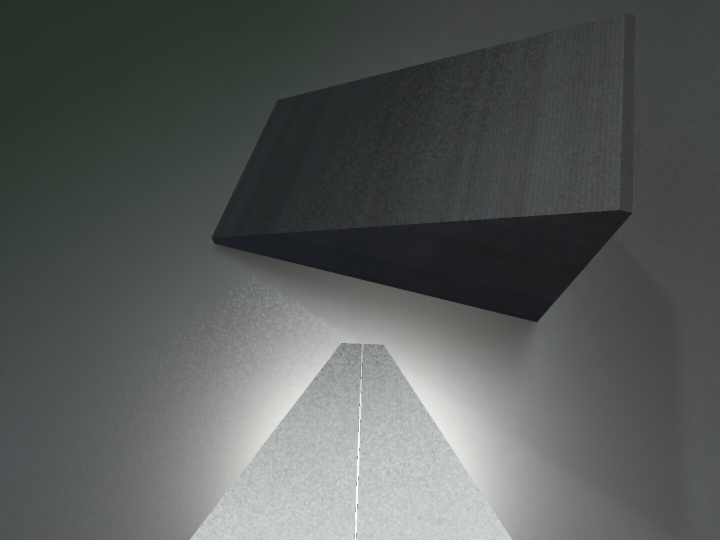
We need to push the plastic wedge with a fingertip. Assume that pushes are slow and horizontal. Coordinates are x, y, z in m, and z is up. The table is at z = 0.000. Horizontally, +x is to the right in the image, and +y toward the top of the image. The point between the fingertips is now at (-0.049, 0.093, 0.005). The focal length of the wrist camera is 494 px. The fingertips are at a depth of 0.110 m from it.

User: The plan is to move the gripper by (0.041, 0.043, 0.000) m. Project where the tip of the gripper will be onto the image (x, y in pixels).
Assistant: (518, 195)

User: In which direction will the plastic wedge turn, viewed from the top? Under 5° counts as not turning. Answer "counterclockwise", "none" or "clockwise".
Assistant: counterclockwise
